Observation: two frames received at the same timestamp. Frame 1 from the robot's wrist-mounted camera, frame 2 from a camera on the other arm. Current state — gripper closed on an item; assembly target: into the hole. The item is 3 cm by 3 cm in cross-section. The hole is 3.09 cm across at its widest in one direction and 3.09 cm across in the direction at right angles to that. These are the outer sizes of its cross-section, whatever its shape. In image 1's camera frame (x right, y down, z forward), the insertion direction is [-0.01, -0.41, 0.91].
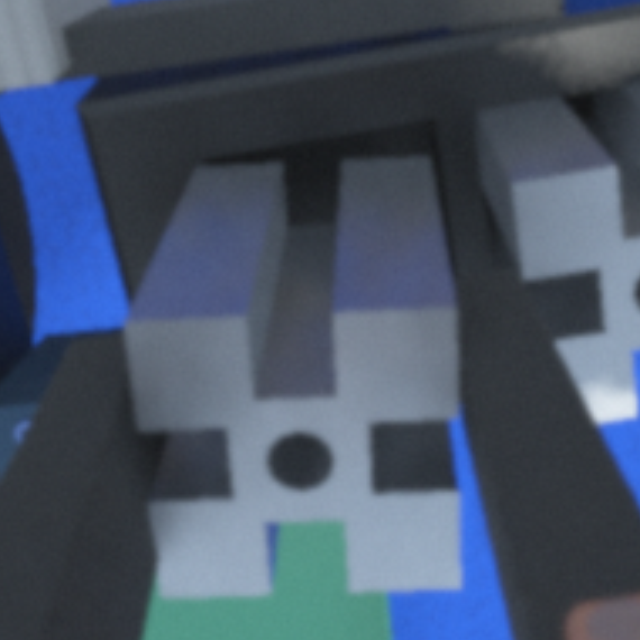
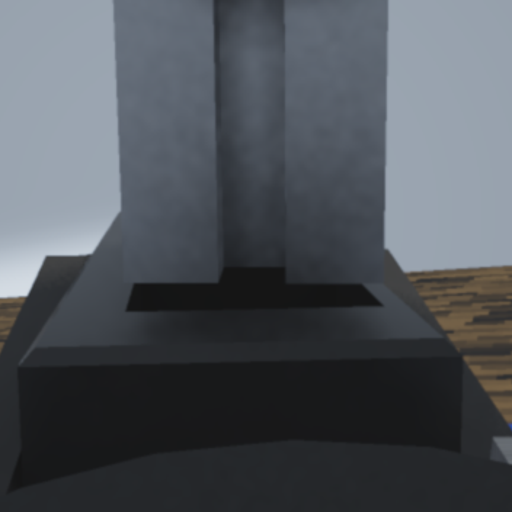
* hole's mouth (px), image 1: (338, 249)
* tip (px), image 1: (319, 272)
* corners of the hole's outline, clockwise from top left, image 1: (202, 159), (434, 118), (465, 334), (249, 369)
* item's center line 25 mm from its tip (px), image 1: (311, 346)
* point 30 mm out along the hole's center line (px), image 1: (342, 334)
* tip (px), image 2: (256, 255)
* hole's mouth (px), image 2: (245, 281)
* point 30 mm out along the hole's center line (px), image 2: (243, 61)
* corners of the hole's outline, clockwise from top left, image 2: (139, 262), (336, 258), (384, 306), (124, 312)
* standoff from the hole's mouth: 4.2 mm
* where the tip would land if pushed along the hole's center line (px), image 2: (256, 285)
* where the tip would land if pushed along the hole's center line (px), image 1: (319, 261)
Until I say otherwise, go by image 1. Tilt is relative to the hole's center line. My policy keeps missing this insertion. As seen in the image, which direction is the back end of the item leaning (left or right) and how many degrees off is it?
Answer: Left, 2 degrees
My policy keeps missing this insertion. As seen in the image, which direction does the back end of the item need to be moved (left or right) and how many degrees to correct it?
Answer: Right, 2 degrees
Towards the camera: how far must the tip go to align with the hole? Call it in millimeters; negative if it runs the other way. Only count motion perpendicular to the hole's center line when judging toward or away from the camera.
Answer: 1.7
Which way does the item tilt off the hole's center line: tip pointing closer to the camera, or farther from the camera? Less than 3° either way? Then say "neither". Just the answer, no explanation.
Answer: neither
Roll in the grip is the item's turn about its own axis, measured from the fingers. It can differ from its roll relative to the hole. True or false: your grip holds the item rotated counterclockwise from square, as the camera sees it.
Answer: False
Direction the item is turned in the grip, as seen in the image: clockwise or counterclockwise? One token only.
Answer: clockwise
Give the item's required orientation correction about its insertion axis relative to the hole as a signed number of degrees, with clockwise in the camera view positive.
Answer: -7°
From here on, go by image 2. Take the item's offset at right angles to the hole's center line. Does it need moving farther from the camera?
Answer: Yes.
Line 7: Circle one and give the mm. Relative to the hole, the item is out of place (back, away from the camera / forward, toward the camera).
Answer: Forward, toward the camera, 2.7 mm
